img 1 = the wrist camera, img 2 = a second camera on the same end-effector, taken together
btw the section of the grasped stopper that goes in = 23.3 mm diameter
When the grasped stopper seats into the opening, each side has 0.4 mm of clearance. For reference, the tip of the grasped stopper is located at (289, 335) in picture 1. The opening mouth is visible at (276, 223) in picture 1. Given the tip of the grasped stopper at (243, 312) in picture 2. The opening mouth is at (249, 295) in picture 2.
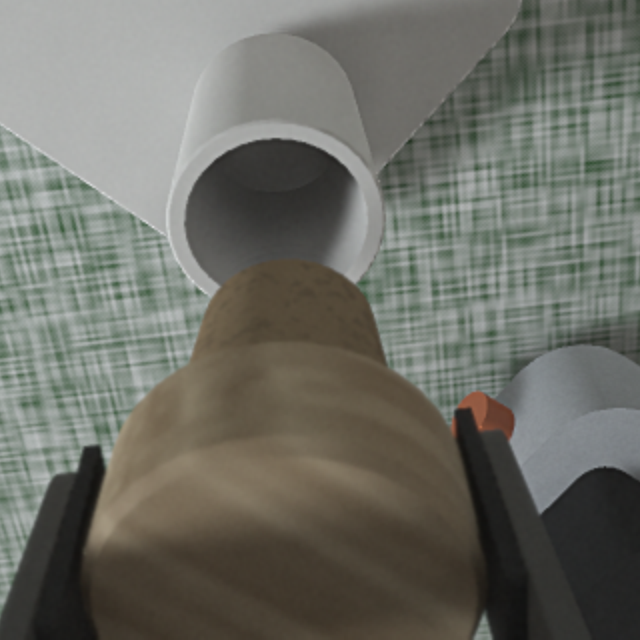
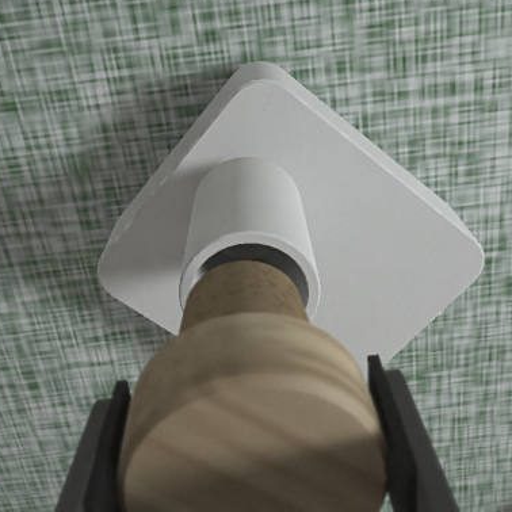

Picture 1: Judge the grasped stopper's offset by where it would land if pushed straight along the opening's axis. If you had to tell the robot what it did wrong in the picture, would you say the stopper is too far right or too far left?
I'd say it's too far right.
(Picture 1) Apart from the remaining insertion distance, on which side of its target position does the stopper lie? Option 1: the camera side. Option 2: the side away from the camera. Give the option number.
2
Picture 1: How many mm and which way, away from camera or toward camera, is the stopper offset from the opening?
6.8 mm away from the camera.
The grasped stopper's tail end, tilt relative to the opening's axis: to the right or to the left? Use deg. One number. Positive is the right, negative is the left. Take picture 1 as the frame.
-2
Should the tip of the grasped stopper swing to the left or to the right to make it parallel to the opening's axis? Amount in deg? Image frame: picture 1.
Left, 2°
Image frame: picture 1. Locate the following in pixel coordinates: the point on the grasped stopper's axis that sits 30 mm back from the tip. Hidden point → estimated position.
(285, 534)
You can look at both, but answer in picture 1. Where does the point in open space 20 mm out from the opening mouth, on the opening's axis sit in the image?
(278, 304)
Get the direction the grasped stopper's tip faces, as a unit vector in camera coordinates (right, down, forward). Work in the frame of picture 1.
[0.00, -0.40, 0.92]
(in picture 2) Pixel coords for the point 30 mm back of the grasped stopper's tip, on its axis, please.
(253, 443)
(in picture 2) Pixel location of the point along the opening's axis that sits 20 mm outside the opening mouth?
(251, 359)
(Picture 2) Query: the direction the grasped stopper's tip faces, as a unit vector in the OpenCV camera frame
[-0.07, -0.37, 0.93]
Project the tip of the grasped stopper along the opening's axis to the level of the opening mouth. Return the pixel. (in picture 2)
(243, 266)
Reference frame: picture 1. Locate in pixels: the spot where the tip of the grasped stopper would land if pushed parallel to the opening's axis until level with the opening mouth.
(286, 268)
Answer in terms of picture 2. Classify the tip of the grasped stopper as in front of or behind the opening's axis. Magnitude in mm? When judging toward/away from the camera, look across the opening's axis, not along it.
In front, 6.8 mm
